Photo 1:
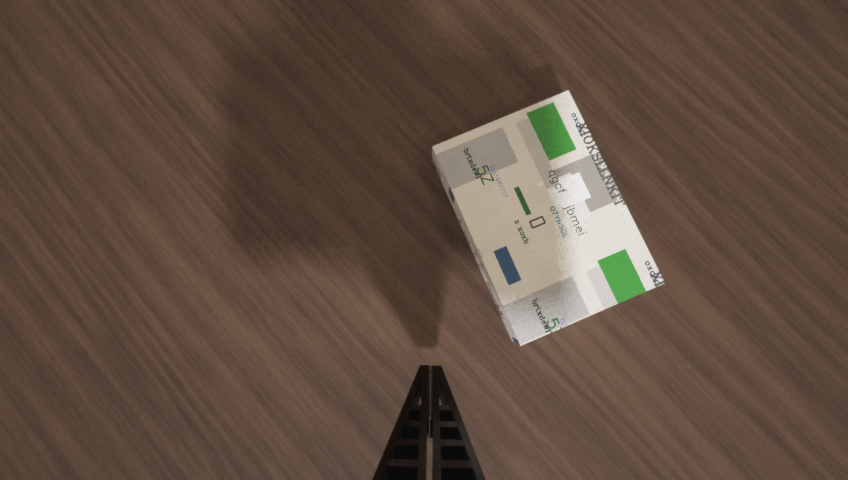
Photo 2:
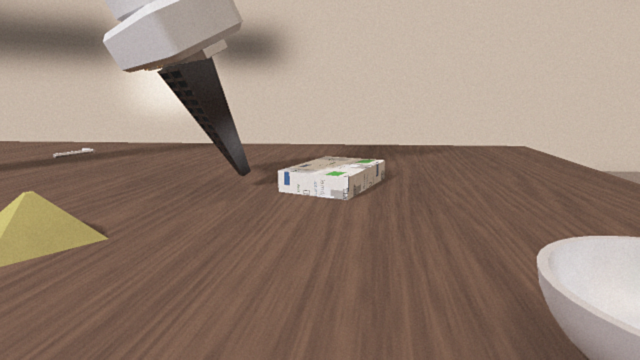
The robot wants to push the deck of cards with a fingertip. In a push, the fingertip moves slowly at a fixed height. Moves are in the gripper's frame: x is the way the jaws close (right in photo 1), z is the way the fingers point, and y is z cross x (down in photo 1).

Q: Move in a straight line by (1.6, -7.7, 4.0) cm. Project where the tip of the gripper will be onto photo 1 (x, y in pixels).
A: (468, 171)

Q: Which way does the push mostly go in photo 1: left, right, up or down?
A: up

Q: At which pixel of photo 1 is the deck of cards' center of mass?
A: (539, 216)

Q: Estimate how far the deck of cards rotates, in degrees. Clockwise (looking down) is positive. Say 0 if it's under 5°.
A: 18
